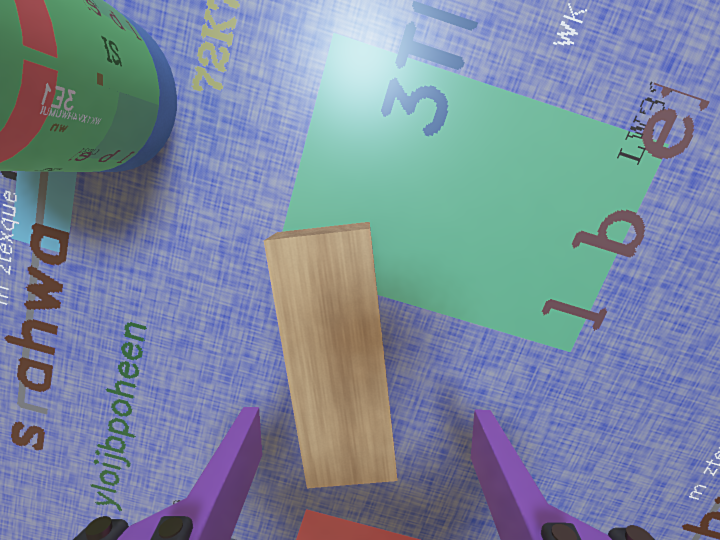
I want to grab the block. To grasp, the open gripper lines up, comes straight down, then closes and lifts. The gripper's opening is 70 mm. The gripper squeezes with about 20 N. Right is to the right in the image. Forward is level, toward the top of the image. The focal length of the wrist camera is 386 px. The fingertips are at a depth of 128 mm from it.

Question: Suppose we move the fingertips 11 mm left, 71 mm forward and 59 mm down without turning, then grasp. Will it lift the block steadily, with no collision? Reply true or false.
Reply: false

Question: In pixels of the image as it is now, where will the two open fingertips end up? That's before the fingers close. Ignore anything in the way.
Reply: (262, 203) and (422, 203)

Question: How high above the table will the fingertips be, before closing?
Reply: 10 mm

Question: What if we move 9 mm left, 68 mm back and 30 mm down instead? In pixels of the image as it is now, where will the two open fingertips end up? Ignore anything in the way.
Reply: (267, 519) and (423, 522)

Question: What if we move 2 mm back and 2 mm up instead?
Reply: (259, 442) and (473, 445)

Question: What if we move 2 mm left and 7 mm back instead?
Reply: (256, 451) and (464, 454)

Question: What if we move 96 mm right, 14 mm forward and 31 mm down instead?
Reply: (521, 354) and (700, 356)

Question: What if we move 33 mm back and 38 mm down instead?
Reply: (287, 441) and (444, 443)
